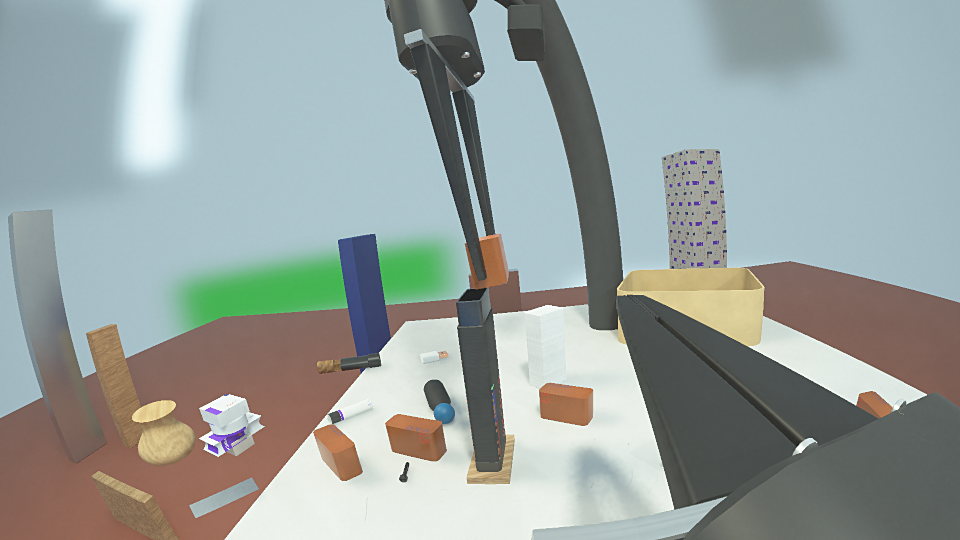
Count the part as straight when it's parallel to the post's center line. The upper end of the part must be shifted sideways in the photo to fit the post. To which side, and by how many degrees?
Right, 5.8°
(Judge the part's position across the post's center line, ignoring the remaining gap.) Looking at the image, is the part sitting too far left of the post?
No
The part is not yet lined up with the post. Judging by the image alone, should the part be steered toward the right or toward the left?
Toward the left
